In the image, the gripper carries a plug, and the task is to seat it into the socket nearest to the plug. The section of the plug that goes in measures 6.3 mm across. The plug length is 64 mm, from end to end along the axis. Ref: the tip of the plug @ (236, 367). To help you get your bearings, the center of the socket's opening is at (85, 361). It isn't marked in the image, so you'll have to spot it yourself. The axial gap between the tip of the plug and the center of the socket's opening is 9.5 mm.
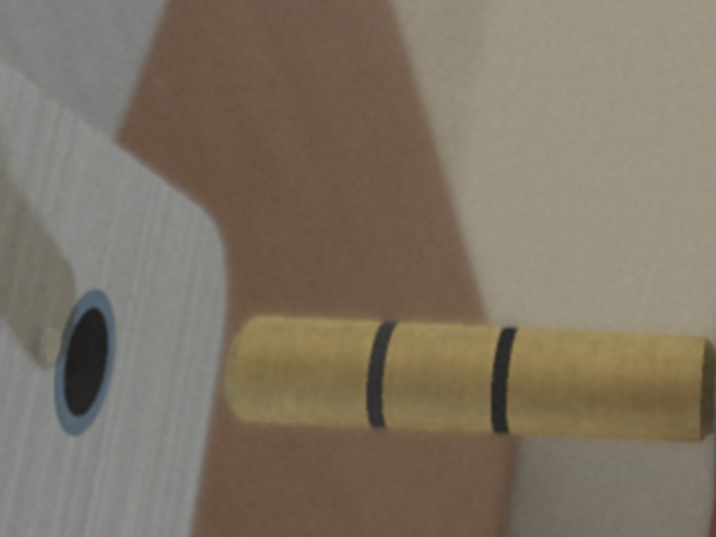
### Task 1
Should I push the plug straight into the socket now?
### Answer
Yes. It's lined up and straight, so guide it straight in.
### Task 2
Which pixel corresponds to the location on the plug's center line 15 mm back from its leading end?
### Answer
(476, 378)
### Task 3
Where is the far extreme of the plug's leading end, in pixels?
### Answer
(247, 367)
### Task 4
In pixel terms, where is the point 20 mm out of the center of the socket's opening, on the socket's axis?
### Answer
(404, 374)
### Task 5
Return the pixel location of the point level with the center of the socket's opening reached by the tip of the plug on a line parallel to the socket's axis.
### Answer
(85, 361)
